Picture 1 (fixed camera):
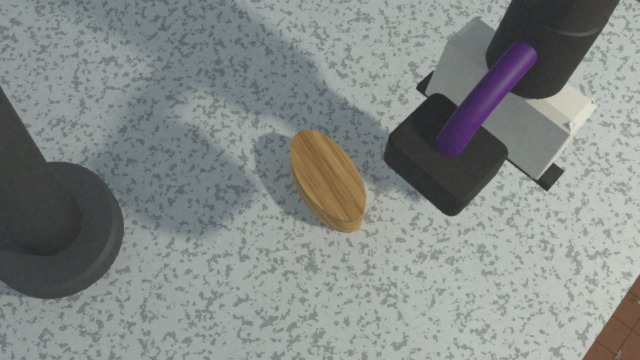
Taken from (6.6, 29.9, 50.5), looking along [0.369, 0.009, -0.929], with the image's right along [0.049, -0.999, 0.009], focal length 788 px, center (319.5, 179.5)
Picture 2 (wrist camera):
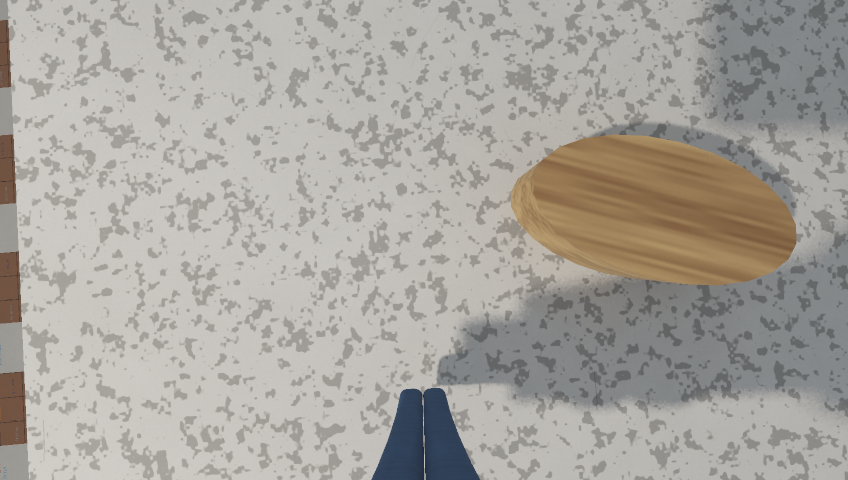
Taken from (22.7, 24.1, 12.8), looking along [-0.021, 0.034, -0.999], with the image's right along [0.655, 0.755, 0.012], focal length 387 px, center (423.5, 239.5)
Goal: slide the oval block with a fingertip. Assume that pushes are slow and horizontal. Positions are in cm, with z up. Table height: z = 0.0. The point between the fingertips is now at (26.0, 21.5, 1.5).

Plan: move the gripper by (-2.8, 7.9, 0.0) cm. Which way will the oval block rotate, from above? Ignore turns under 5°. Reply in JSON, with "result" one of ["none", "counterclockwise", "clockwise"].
{"result": "clockwise"}

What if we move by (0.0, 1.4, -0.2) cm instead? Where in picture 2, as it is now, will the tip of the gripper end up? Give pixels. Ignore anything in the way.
(458, 367)

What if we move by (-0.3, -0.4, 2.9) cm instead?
(402, 456)
